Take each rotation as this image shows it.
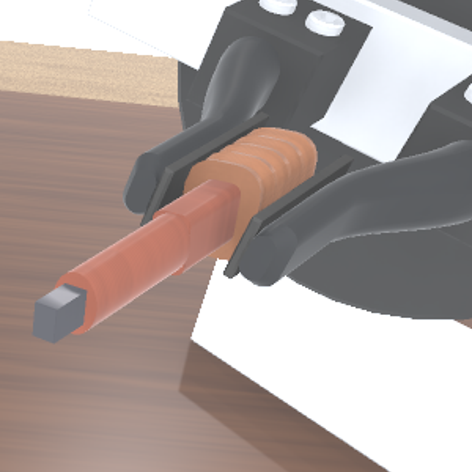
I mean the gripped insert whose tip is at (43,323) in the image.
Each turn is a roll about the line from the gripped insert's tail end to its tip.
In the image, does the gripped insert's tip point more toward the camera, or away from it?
toward
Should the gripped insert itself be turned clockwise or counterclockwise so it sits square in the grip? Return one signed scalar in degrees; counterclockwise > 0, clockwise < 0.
-16
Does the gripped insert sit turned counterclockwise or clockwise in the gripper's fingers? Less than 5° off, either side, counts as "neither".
counterclockwise
